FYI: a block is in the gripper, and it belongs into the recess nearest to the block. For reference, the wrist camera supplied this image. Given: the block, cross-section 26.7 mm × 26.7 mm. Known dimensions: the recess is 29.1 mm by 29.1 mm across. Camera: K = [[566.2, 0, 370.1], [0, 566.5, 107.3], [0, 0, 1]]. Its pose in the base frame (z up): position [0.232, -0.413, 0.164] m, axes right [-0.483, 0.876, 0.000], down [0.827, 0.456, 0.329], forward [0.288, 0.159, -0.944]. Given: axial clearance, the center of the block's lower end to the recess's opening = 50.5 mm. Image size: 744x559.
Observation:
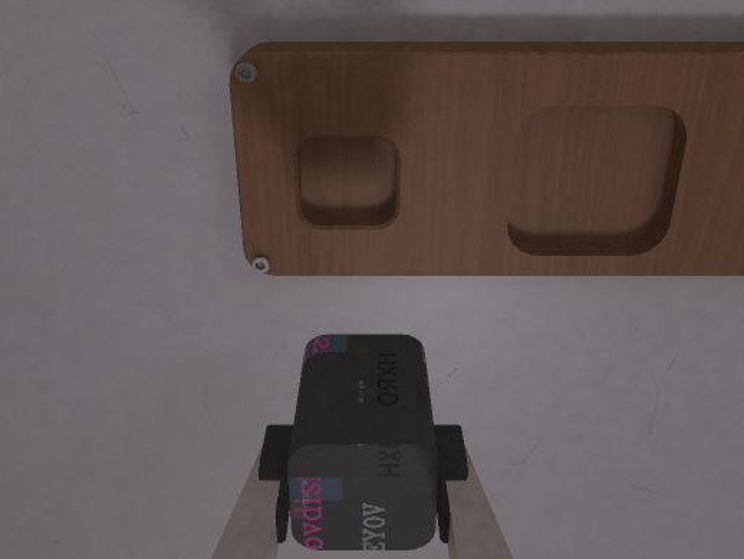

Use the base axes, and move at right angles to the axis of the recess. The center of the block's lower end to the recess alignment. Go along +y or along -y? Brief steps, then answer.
Move right ≈ -6.6 mm, along [-0.44, 0.90, 0.00]
Move farther from the camera ≈ -23.7 mm, along [0.90, 0.44, 0.00]
y: -6.6 × 0.9 + -23.7 × 0.44 = -16.4 mm
Answer: -y
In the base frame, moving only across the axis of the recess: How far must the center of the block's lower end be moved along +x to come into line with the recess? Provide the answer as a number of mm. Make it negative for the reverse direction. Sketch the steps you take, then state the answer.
Move right ≈ -6.6 mm, along [-0.44, 0.90, 0.00]
Move farther from the camera ≈ -23.7 mm, along [0.90, 0.44, 0.00]
x: -6.6 × -0.44 + -23.7 × 0.9 = -18.4 mm
Answer: -18.4
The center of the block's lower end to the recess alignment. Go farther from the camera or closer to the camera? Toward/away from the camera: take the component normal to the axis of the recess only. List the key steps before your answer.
Leading end at (364, 382), recess at (347, 184)
Gap along the axis ≈ 50.5 mm
Pushed straight in, it lands at (366, 253)
Its miss has a component of 68.8 px farther from the camera
Scale that way ≈ 2.9 px/mm
Offset = 68.8 / 2.9 = 23.7 mm
Answer: Closer
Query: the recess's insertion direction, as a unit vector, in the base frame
[0.00, 0.00, -1.00]
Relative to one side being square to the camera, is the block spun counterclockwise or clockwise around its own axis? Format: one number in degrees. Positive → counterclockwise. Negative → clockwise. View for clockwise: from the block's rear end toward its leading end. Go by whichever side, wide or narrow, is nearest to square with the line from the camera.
1
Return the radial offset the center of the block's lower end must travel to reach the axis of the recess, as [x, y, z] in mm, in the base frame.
[-18.3, -16.4, 0.0]
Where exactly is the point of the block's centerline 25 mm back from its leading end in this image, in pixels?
(363, 488)
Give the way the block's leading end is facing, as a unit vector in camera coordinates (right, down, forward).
[0.00, -0.33, 0.94]
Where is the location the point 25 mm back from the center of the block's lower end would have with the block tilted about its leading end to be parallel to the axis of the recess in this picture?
(363, 488)
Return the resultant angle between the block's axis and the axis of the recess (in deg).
0 degrees
